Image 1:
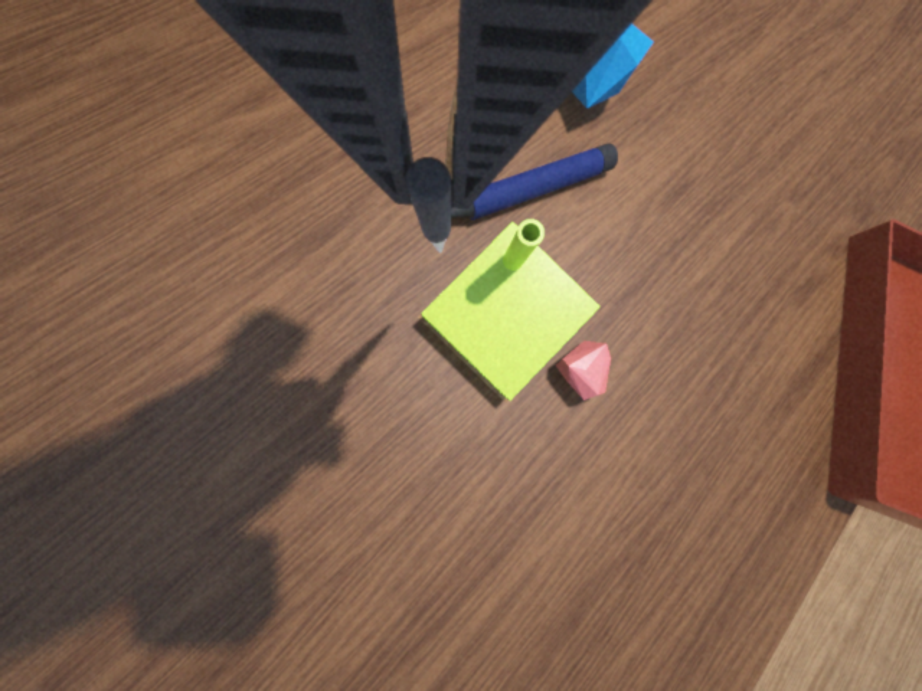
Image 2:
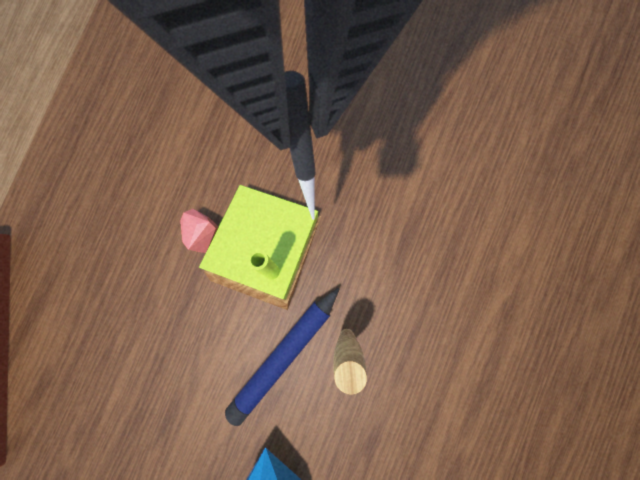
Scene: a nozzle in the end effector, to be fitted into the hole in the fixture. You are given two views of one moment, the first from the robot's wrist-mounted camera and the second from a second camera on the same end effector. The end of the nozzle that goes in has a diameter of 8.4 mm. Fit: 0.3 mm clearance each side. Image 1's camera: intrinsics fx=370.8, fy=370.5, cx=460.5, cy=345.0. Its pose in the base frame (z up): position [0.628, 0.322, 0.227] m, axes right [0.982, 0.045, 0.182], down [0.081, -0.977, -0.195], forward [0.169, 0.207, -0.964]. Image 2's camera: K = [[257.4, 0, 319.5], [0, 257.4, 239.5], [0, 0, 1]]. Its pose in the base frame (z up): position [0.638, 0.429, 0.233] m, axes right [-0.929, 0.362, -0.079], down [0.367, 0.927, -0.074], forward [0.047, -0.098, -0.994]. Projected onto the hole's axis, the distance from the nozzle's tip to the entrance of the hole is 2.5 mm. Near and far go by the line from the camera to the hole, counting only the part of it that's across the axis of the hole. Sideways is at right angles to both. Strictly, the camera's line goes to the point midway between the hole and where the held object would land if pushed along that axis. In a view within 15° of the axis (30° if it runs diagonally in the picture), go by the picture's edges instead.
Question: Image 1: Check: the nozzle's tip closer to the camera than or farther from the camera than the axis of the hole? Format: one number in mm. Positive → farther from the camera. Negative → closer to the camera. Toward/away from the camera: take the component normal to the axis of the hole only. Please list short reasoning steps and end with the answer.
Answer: Image 1: tip at (440, 250), hole at (530, 232)
Image 2: tip at (313, 218), hole at (257, 259)
Let g be the gap along the axis, d the offset away from image 1's camera, and s the offset to the right in image 1
s ≈ -37.6 mm
In image 1 it looks -27.8 mm out along the axis: 0.39 g + 0.89 d + 0.24 s = -27.8
In image 2 it looks -9.0 mm out along the axis: 0.31 g - 0.68 d + 0.66 s = -9.0
Solving: g = 2.4 mm, d = -22.2 mm
Final answer: -22.2
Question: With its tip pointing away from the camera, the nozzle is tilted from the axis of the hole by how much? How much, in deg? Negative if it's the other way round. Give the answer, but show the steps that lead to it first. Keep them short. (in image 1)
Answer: Tip at (440, 250)
50 mm back along its center line: (435, 225)
If it were straight, that would be at (436, 204)
The difference has a component of 19.7 px closer to the camera
At about 3.03 px/mm, that's 19.7 / 3.03 = 6.5 mm
Its tail end leans asin(6.5 / 50) = 7° that way, so its tip points farther from the camera
Final answer: 7
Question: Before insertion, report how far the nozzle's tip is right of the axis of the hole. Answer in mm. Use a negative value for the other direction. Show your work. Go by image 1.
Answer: Tip at (440, 250), hole at (530, 232)
Gap along the axis ≈ 2.5 mm
Pushed straight in, it lands at (440, 252)
Its miss has a component of 80.4 px left
Scale that way ≈ 2.14 px/mm
Offset = 80.4 / 2.14 = 37.6 mm
Final answer: -37.6
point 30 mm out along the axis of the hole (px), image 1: (548, 205)
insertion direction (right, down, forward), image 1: [-0.03, 0.04, 1.00]
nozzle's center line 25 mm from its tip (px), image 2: (309, 197)
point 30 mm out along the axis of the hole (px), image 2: (243, 248)
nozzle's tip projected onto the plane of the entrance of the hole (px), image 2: (313, 219)
